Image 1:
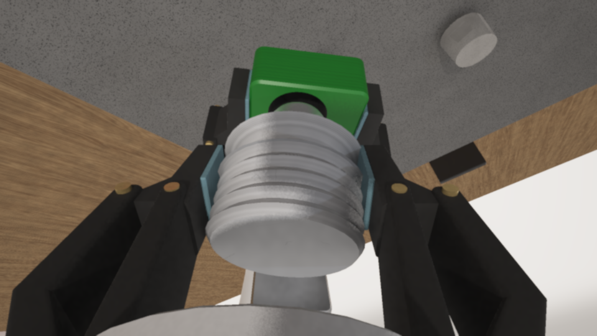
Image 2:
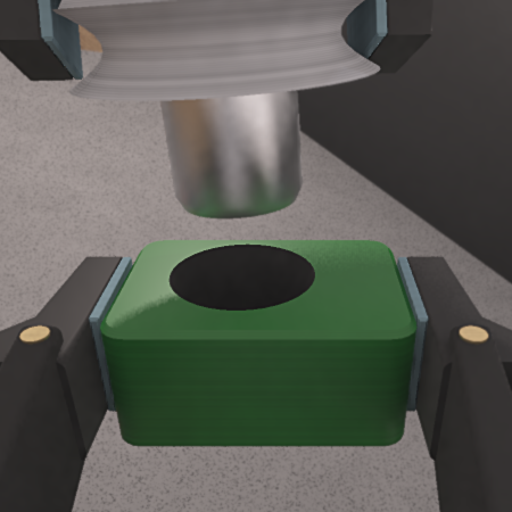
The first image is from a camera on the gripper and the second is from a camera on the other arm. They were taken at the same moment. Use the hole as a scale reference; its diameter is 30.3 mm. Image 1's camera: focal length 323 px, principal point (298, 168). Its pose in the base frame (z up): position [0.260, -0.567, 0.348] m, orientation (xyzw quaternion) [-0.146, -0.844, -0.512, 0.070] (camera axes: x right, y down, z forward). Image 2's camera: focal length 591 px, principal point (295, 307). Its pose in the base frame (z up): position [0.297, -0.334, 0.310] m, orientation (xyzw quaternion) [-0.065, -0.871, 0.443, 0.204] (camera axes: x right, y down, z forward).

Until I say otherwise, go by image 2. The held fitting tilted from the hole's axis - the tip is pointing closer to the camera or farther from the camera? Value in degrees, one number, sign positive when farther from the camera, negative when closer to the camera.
-3

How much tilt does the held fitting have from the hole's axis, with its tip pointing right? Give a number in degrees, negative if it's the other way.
3

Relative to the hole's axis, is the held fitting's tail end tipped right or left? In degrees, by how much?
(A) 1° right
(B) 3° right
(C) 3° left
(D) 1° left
C

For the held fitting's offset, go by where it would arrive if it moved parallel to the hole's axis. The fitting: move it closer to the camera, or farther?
Closer

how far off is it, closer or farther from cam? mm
farther, 9 mm
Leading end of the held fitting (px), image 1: (298, 121)
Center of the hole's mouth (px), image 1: (297, 114)
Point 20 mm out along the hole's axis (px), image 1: (296, 144)
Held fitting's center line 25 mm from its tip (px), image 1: (293, 163)
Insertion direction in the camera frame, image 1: [0.02, -0.82, 0.56]
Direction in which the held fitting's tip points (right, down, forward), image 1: [0.07, -0.79, 0.61]
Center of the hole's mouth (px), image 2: (242, 273)
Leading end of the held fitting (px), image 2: (240, 200)
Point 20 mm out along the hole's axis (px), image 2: (238, 180)
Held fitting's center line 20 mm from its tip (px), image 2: (229, 100)
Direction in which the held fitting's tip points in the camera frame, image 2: [0.06, 0.89, 0.46]
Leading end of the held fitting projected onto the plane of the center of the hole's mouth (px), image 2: (243, 256)
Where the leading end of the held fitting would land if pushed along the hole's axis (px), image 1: (298, 101)

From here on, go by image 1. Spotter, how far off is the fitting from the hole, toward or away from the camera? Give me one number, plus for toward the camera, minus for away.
+9 mm

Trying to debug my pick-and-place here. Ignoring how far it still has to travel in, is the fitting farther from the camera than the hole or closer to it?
Closer
